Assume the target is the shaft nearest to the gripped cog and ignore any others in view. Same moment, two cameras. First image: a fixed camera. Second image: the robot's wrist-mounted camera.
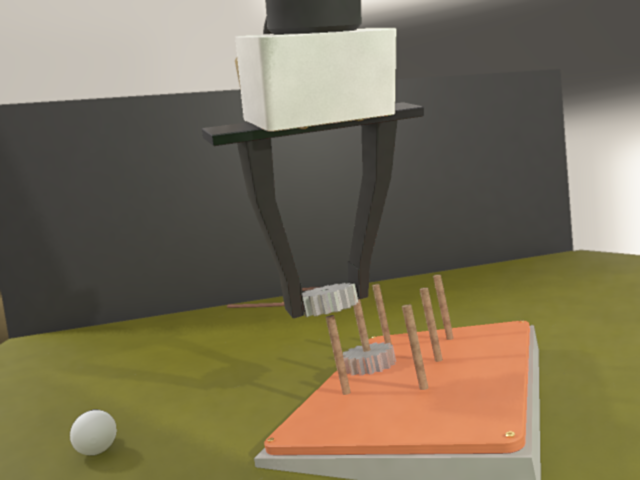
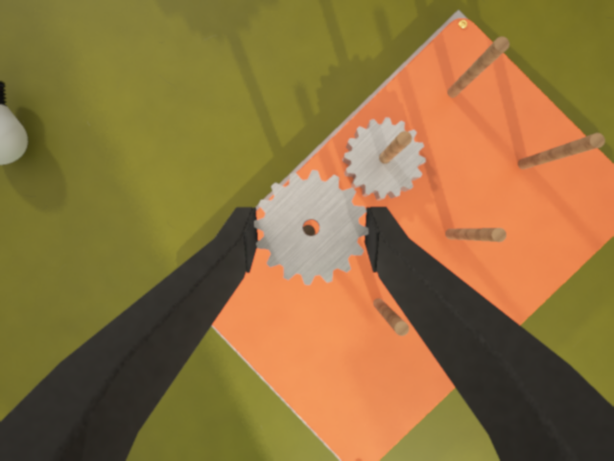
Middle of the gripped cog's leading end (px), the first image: (328, 308)
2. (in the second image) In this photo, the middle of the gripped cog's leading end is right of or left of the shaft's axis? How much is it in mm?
Right, 1.2 mm
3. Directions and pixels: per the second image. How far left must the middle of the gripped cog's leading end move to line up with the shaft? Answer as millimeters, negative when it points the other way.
1.2
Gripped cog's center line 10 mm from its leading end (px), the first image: (325, 293)
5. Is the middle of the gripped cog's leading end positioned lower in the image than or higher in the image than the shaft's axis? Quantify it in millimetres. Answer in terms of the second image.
Higher, 1.5 mm
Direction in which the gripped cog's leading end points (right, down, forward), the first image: [0.21, 0.98, 0.04]
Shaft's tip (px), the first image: (329, 316)
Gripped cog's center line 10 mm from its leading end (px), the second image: (311, 227)
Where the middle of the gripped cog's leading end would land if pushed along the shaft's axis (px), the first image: (330, 315)
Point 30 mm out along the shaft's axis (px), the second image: (307, 232)
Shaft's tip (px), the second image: (308, 231)
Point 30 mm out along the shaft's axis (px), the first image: (320, 272)
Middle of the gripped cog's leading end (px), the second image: (311, 227)
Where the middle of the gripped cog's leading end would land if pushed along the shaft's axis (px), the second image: (311, 228)
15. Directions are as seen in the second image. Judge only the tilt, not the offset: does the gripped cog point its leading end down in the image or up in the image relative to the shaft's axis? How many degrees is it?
0°
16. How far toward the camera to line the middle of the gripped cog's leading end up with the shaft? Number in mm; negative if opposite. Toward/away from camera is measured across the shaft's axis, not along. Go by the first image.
1.9
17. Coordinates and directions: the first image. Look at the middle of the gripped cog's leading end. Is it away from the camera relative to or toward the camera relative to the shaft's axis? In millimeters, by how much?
Away, 1.9 mm
